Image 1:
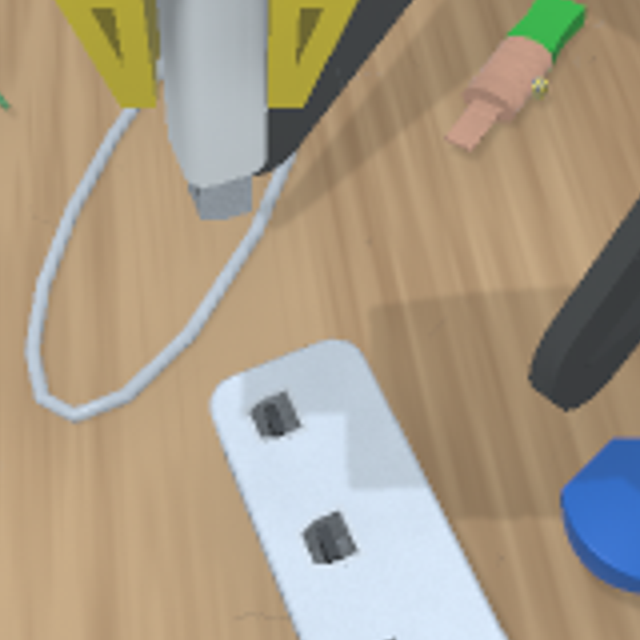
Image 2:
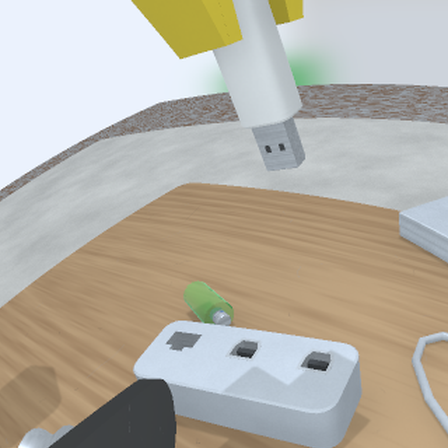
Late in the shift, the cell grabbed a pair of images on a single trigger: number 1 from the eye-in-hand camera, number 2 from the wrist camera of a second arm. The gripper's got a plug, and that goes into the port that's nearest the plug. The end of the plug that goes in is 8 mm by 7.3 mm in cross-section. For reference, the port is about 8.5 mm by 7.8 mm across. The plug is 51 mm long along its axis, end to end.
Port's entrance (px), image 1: (274, 416)
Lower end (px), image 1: (218, 197)
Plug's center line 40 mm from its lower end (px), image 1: (211, 5)
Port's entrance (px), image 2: (317, 360)
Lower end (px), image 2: (288, 163)
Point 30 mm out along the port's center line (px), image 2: (303, 280)
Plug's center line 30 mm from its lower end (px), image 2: (247, 45)
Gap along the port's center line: 64.1 mm
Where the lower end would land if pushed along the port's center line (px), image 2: (321, 361)
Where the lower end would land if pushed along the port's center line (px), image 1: (271, 410)
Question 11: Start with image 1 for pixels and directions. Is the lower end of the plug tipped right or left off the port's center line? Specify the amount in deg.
Left, 7 degrees
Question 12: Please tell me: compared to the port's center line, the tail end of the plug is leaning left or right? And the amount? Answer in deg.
Right, 7 degrees
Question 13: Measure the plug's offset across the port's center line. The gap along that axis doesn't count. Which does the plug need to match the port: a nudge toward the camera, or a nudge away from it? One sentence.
It needs a nudge toward the camera.
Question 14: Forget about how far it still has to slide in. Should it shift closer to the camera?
Yes
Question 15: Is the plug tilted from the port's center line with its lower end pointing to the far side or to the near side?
Far side
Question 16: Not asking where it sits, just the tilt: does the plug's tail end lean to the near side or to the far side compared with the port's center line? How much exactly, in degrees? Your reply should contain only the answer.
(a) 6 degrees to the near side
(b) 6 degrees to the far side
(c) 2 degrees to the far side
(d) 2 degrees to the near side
a
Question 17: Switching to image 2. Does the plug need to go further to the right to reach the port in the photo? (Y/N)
N
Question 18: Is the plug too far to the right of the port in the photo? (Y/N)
Y
